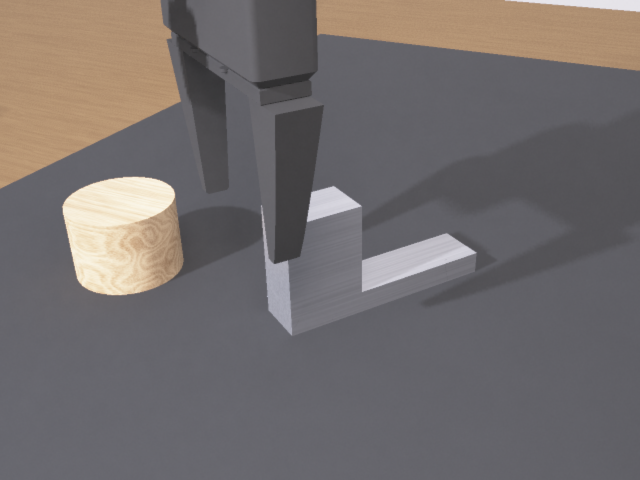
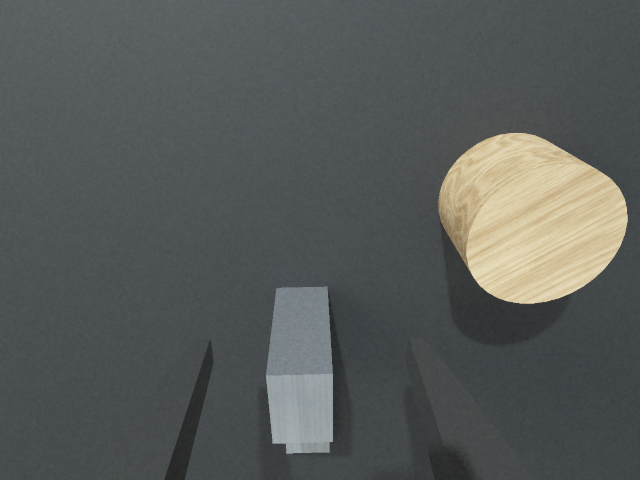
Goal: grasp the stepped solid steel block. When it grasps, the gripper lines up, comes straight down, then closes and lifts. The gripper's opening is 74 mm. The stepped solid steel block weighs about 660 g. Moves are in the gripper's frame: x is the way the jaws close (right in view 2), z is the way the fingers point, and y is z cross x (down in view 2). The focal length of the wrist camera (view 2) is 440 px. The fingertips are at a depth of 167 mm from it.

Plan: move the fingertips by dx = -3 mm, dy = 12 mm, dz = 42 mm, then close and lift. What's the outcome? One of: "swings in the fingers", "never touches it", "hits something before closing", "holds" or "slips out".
holds

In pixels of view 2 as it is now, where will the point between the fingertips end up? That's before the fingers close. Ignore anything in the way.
(303, 307)

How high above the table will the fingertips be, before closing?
16 mm
